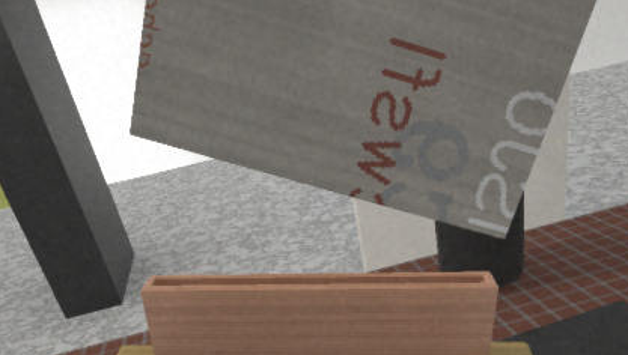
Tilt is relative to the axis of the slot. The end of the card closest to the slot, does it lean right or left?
It leans left.
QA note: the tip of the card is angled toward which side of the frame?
Left
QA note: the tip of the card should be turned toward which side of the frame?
Right
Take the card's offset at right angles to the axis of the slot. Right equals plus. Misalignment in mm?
1.1 mm
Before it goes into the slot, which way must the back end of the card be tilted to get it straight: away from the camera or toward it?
The back end must be tilted 8° toward the camera.
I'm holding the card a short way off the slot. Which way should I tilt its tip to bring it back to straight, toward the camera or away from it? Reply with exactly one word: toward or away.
away
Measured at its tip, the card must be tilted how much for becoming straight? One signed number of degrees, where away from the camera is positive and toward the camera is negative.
+8°
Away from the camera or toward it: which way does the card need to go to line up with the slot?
away
